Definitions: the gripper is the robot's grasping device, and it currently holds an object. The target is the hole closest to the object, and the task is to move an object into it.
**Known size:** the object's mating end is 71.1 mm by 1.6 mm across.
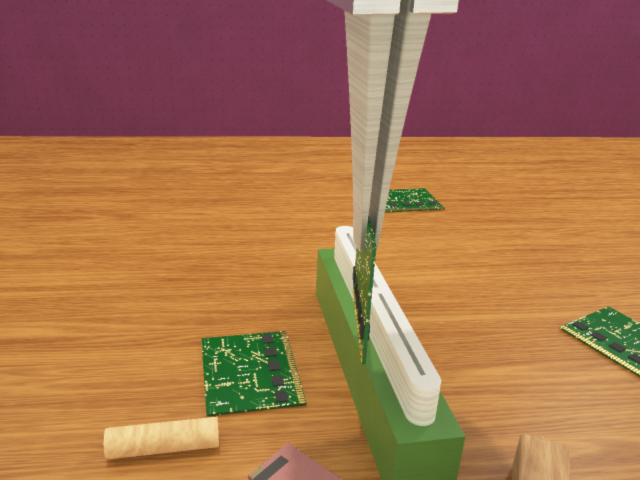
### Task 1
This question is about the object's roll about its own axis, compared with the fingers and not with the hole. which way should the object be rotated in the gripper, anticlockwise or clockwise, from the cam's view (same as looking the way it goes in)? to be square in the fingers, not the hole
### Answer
anticlockwise
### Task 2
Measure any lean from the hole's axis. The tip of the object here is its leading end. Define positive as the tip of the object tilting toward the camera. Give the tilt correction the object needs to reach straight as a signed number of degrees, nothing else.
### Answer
-5
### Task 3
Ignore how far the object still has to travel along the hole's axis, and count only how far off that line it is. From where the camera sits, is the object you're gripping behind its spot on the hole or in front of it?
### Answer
In front
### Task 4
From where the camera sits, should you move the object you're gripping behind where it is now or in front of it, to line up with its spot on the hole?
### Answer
Behind
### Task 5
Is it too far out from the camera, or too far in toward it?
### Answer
Too far in toward the camera, 12.3 mm.
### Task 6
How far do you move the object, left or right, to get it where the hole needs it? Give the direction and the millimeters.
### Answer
20.4 mm right
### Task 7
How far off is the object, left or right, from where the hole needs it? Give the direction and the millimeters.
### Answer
20.4 mm left
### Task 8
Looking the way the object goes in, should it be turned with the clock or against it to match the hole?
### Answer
Against it
